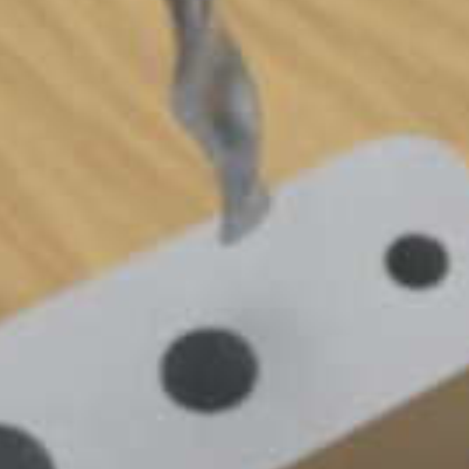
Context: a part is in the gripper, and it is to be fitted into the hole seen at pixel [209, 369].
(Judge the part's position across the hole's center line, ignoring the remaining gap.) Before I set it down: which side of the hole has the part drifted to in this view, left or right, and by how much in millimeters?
Right, 5.8 millimeters
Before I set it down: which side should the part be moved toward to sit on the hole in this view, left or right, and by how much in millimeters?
Left, 5.8 millimeters
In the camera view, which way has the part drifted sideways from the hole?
To the right
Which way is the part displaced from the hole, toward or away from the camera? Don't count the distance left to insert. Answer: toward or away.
away
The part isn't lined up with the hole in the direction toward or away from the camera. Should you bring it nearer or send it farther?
Nearer
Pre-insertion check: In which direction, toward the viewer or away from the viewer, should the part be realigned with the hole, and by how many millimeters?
Toward the viewer, 9.9 mm
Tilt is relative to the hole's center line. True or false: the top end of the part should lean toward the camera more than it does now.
True
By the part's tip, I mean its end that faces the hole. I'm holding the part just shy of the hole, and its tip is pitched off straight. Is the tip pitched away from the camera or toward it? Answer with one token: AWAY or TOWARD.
TOWARD
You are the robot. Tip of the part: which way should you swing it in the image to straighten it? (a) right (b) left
b
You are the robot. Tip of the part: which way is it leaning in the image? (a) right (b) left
a
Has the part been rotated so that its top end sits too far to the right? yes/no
no
